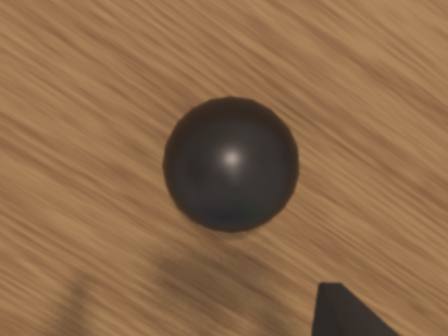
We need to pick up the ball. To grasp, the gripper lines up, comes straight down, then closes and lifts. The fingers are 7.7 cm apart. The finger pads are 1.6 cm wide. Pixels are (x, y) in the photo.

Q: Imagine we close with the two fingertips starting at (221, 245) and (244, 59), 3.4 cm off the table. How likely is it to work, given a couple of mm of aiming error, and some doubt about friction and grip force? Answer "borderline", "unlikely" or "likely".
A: borderline
